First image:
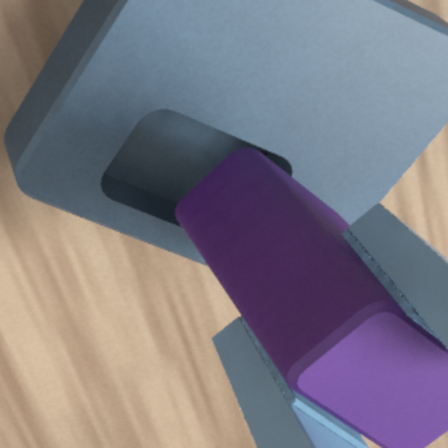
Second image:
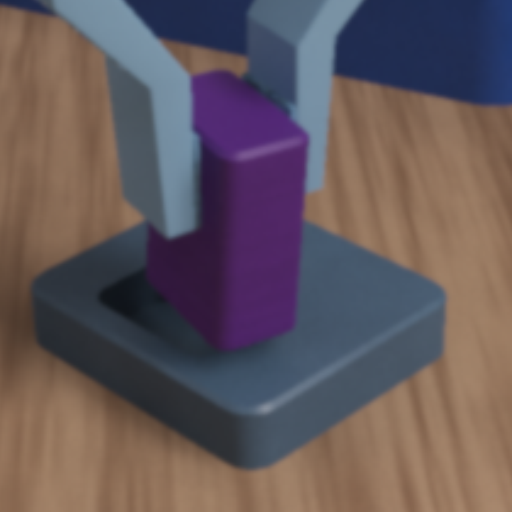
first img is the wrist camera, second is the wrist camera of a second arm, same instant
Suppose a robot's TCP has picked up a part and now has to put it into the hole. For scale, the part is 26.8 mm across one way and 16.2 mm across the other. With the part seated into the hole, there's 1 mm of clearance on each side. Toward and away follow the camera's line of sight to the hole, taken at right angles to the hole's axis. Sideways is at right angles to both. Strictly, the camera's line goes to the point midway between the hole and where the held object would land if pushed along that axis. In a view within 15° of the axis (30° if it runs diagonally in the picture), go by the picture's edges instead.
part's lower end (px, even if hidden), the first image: (257, 215)
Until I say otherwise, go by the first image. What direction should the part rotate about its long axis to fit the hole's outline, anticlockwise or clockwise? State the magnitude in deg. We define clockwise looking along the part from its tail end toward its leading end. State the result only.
anticlockwise, 14 deg
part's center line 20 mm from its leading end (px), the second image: (223, 203)
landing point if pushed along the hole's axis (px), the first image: (245, 197)
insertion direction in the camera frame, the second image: [0.06, 0.86, 0.51]
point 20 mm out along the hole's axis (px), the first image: (243, 253)
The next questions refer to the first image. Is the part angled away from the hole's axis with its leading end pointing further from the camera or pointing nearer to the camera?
nearer
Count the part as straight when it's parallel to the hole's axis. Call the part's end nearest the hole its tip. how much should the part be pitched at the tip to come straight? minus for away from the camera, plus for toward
-3°
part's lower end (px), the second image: (219, 303)
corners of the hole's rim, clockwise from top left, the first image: (151, 101), (303, 165), (237, 249), (90, 191)
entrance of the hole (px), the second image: (181, 307)
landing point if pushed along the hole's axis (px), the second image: (220, 327)
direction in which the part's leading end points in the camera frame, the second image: [0.00, 0.84, 0.54]
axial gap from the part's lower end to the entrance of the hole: 5.0 mm
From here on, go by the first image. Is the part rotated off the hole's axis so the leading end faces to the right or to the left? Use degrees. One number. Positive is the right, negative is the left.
-3
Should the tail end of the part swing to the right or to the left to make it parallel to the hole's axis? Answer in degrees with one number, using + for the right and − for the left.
-3
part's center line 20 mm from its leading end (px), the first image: (323, 296)
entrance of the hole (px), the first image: (196, 178)
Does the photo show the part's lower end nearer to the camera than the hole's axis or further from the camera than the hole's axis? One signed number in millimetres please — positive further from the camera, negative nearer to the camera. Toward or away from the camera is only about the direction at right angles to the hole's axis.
8.2
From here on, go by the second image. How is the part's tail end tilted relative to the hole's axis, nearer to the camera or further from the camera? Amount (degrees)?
nearer, 2 deg
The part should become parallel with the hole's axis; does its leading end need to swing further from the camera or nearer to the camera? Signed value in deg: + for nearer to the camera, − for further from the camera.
2
